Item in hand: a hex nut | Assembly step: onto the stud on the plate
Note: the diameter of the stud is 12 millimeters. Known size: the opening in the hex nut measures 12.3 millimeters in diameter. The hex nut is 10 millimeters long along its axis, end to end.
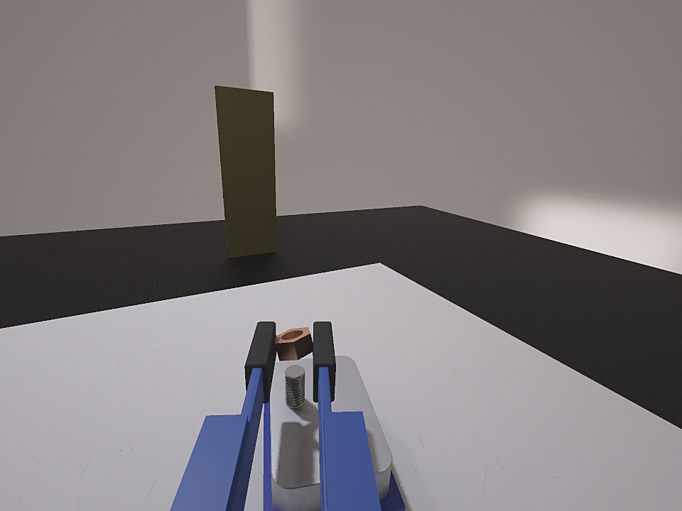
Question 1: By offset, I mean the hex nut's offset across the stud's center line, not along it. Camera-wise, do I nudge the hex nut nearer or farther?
farther
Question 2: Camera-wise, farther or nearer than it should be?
Nearer
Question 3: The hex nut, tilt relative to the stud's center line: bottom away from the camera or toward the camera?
Toward
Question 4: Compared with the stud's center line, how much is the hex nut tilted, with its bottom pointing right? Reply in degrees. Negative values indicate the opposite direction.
13
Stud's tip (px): (294, 370)
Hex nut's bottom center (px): (296, 352)
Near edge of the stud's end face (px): (294, 377)
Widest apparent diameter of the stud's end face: 20 px
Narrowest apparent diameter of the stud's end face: 13 px
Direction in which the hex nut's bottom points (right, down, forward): [0.22, 0.97, 0.14]
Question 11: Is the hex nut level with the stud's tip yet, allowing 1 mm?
No
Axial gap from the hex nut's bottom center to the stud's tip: 17.4 mm
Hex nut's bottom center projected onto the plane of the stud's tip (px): (296, 378)
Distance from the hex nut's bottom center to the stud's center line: 6.2 mm
